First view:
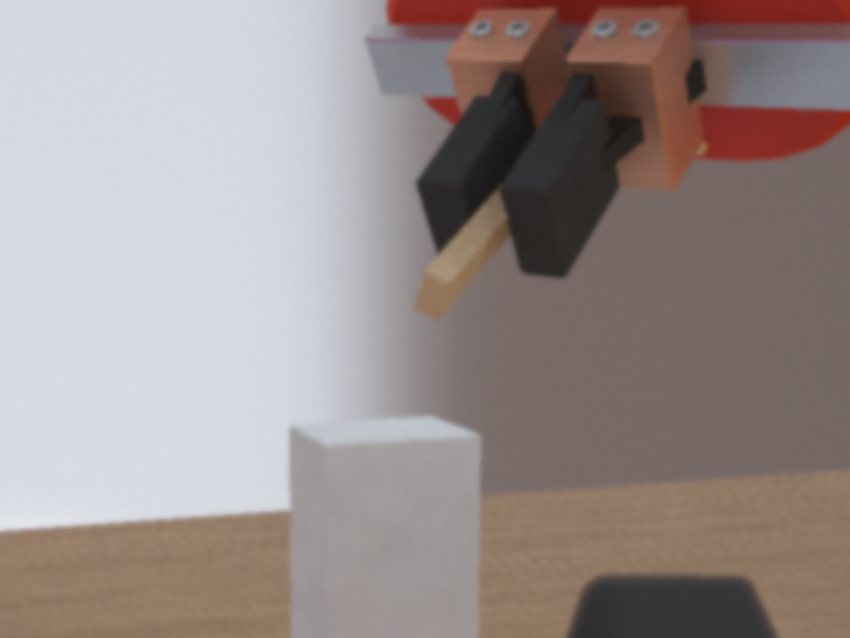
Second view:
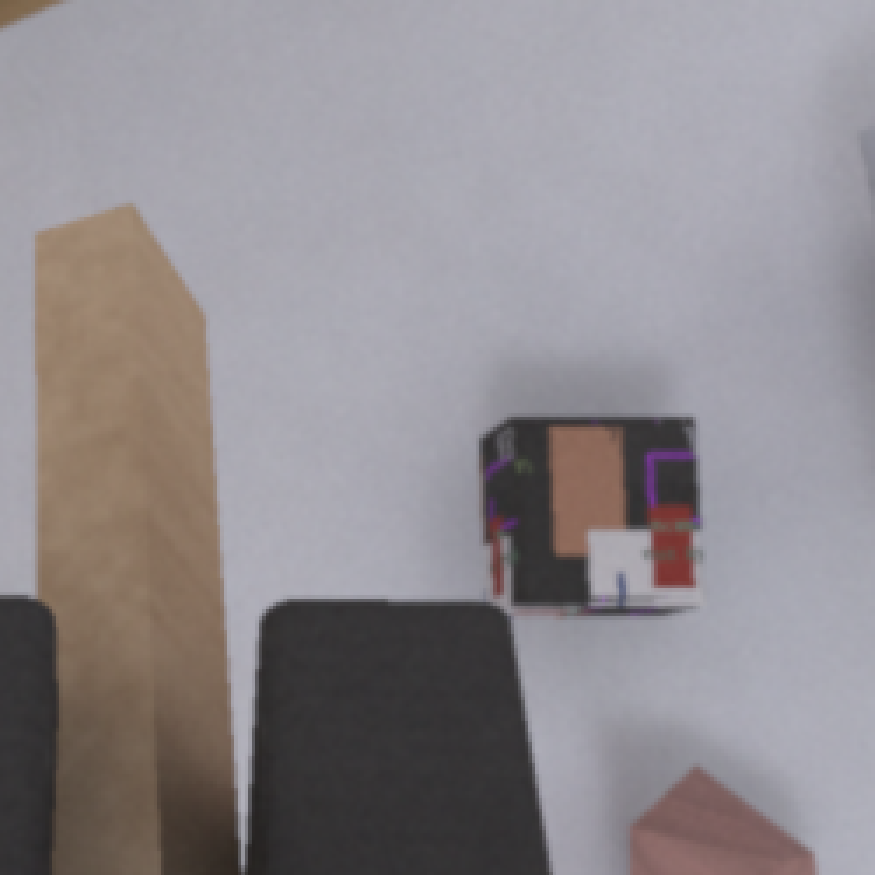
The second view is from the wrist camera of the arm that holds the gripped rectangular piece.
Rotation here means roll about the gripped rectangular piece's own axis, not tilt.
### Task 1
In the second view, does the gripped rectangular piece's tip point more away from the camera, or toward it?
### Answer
Away
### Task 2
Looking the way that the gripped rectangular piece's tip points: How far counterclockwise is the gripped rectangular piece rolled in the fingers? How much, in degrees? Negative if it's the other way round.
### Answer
23.3
